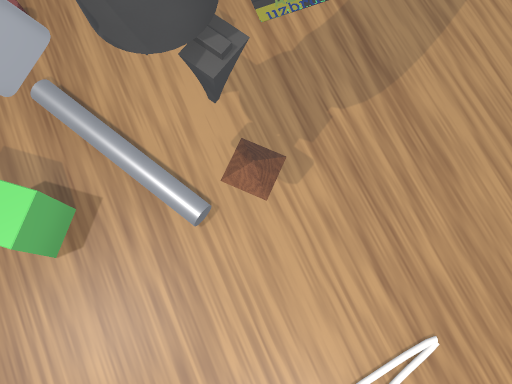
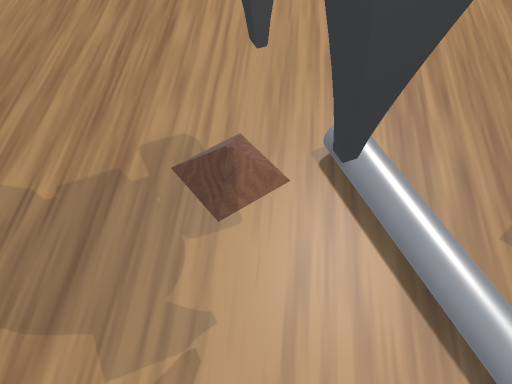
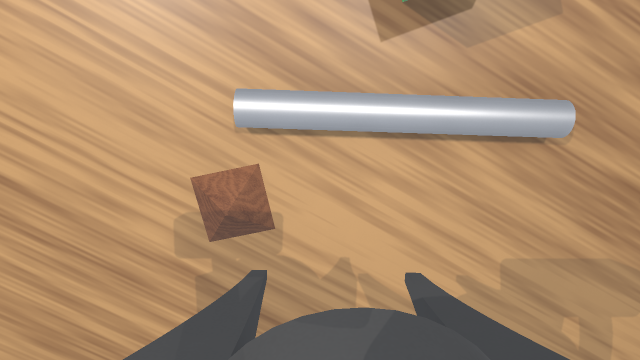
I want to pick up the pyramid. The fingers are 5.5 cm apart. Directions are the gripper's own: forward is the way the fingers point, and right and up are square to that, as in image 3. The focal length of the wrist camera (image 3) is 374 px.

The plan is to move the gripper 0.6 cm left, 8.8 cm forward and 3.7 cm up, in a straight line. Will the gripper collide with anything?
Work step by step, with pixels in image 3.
Path of the gripper's tip: (336, 275) to (321, 147)
Height above the table: 9.8 cm to 1.0 cm
Nothing is in the way.
Answer: No.

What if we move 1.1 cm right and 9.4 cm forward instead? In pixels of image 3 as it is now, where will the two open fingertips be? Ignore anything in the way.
(302, 203) and (388, 205)

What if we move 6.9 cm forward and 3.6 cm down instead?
(281, 273) and (373, 275)

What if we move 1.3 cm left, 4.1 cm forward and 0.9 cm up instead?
(251, 218) and (362, 220)

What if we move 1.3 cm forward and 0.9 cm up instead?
(270, 240) and (399, 242)

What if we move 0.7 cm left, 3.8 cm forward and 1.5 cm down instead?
(262, 264) and (371, 266)

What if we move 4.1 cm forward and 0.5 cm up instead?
(277, 225) and (387, 227)

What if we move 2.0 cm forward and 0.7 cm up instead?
(272, 237) and (395, 240)

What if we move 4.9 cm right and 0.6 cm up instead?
(390, 263) and (527, 266)
